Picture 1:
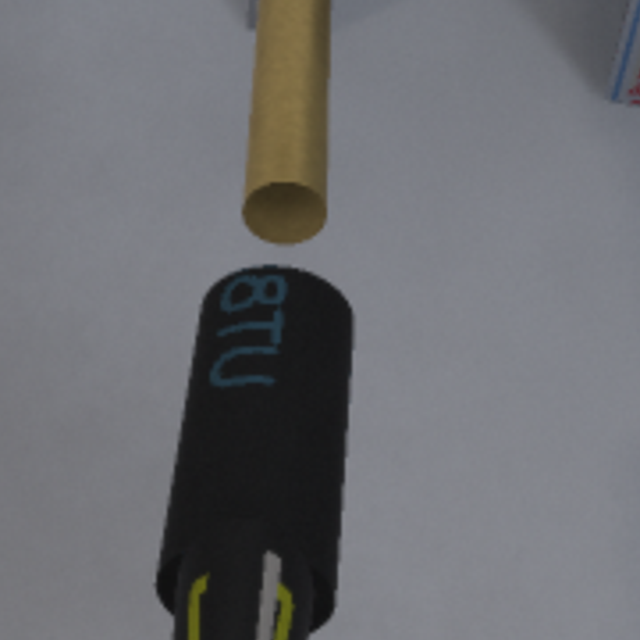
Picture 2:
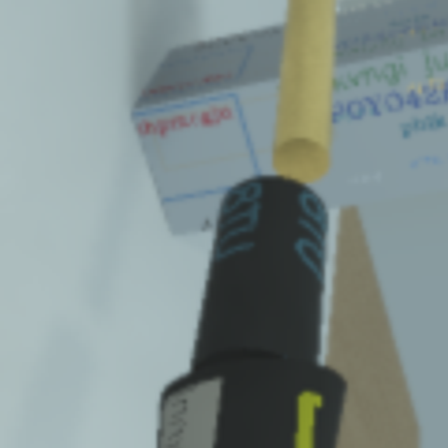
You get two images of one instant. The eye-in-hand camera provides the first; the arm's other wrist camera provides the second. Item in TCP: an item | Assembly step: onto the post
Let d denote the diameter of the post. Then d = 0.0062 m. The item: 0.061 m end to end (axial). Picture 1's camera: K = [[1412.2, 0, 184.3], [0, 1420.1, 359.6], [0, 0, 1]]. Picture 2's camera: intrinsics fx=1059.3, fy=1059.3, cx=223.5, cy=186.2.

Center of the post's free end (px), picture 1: [284, 214]
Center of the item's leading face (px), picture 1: [277, 317]
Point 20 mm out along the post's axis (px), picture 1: [274, 428]
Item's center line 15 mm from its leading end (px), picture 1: [257, 490]
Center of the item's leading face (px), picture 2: [273, 216]
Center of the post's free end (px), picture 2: [301, 161]
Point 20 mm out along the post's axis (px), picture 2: [291, 302]
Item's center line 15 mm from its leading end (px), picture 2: [260, 325]
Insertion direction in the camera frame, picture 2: [0.10, -0.66, 0.75]
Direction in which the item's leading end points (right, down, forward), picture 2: [0.12, -0.62, 0.78]
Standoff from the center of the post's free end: 8.0 mm
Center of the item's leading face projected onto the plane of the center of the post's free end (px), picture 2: [278, 164]
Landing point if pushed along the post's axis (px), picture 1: [281, 238]
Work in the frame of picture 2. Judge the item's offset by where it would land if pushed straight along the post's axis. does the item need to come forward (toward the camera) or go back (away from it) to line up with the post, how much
forward, 0.7 mm
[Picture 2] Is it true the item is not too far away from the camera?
No
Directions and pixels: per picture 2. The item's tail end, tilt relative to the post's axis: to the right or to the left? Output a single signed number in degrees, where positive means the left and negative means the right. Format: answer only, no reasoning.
1
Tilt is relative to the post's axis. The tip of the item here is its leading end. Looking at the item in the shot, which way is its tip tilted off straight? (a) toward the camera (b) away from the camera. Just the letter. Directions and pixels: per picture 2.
b
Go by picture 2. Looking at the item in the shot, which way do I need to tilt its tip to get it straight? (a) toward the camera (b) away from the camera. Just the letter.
a
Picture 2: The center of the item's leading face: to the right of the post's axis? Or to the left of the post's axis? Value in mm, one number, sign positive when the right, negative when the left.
-2.4
